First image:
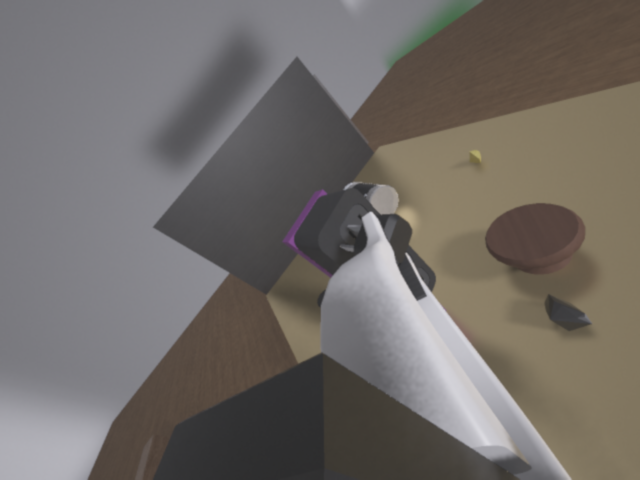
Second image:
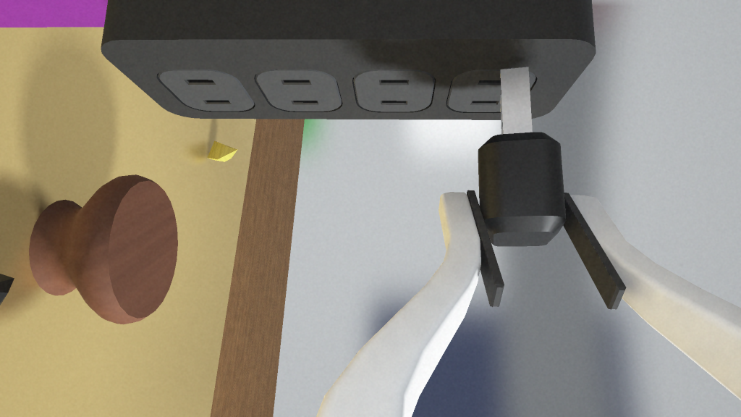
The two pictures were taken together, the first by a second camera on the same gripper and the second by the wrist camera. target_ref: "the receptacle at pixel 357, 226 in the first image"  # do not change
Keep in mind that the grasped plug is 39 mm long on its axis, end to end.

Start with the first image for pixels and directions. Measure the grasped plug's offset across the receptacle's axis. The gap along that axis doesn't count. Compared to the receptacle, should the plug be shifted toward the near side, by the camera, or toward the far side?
Toward the far side, 10 mm.
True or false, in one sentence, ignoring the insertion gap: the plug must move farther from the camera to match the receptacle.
True, it must move farther from the camera.
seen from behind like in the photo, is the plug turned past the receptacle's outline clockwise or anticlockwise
anticlockwise
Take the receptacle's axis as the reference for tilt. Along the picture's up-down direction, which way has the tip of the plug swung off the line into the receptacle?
Upward
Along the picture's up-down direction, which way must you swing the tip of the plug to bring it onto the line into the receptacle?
Downward
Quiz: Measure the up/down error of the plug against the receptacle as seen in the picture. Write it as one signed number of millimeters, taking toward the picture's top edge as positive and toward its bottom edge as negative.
-7 mm
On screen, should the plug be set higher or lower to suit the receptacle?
higher
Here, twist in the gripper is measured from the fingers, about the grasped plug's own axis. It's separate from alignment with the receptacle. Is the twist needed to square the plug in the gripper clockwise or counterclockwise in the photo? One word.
clockwise
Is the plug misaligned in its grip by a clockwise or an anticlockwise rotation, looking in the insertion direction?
Anticlockwise
